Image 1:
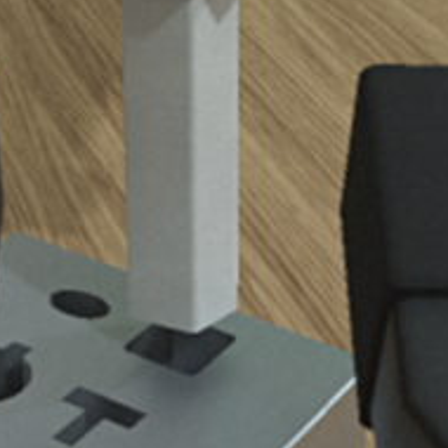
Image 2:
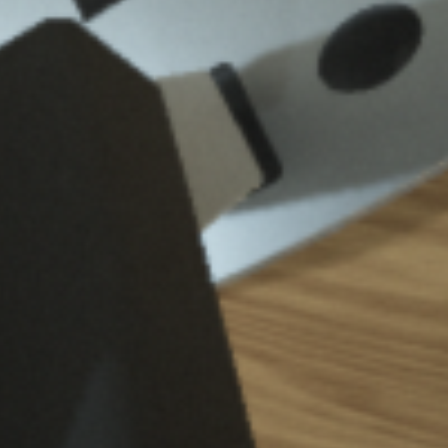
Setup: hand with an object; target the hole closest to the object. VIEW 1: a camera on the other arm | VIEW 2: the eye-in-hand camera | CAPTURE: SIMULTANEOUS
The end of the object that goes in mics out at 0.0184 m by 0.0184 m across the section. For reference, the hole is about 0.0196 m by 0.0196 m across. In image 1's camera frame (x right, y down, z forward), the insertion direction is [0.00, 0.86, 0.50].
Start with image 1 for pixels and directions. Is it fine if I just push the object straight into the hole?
No. Swing the object's back end 11 deg nearer to the camera, pivoting on its tip. Then slide it straight in.
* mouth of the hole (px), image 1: (180, 343)
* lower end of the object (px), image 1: (183, 311)
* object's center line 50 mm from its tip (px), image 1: (180, 93)
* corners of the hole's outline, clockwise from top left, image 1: (120, 348), (168, 310), (239, 337), (193, 378)
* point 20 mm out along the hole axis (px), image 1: (182, 267)
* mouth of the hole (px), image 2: (201, 147)
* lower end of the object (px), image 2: (178, 154)
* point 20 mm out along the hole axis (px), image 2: (140, 154)
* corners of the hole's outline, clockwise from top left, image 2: (122, 120), (228, 57), (286, 175), (173, 234)
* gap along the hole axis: 8.3 mm
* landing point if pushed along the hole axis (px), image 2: (201, 151)
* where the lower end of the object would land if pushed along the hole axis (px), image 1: (182, 342)
